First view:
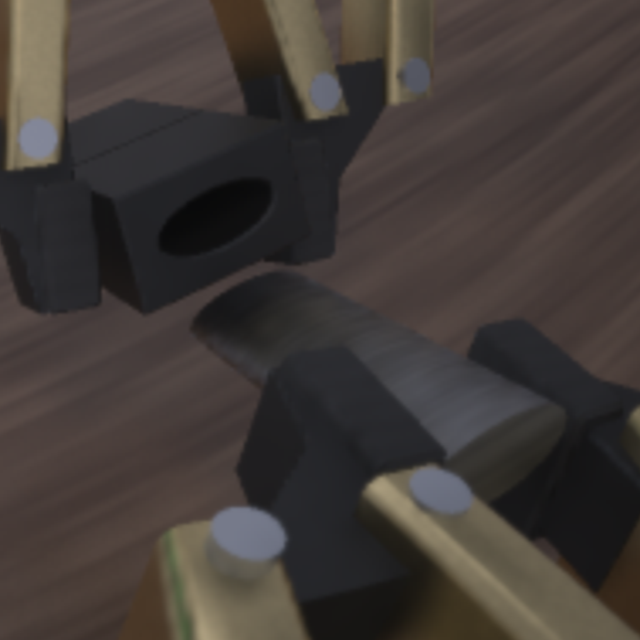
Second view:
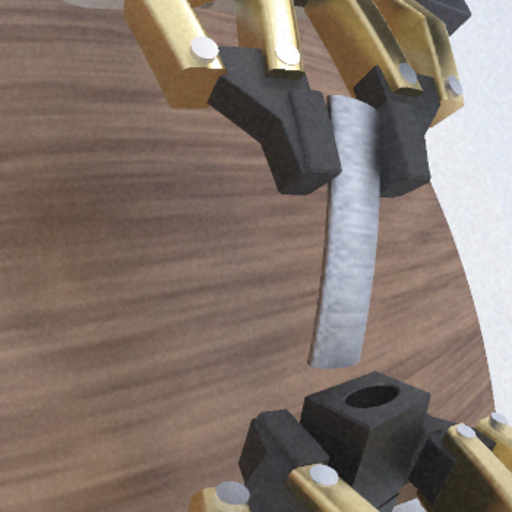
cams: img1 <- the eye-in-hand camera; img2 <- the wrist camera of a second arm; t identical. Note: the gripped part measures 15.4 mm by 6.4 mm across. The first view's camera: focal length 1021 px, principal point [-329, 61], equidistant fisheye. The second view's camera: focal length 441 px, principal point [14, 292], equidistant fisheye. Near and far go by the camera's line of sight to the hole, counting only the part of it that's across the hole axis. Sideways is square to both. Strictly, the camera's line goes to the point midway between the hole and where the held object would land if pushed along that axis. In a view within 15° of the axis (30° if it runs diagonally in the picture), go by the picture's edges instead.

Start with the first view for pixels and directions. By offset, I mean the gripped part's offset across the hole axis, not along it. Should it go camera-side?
Yes.
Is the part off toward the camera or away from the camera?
away from the camera
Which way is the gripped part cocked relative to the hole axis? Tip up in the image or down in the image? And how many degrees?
Up, 2.3°
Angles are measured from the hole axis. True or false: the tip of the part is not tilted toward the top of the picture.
False
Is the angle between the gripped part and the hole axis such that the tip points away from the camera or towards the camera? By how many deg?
Away, 2.8°
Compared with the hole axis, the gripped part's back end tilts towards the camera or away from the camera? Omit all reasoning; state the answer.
Towards
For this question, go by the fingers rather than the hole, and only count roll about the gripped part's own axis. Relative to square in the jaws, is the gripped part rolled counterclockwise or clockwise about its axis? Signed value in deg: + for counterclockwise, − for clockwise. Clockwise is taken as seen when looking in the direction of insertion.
20.1
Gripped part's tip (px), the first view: [249, 306]
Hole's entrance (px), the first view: [219, 218]
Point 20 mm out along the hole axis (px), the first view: [312, 252]
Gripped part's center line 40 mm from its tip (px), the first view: [449, 433]
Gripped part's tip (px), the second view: [334, 361]
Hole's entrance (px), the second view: [373, 394]
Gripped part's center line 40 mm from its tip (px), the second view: [355, 140]
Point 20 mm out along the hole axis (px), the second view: [392, 277]
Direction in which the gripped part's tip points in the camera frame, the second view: [-0.03, 0.98, 0.18]
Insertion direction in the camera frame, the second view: [0.03, 0.98, 0.19]
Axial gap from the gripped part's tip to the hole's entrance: 2.8 mm
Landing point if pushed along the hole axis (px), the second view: [331, 375]
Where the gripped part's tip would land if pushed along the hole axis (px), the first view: [238, 300]
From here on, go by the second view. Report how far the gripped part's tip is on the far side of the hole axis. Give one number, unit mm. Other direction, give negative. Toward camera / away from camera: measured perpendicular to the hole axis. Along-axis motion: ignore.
5.4
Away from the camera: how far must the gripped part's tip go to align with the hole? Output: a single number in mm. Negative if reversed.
-5.4
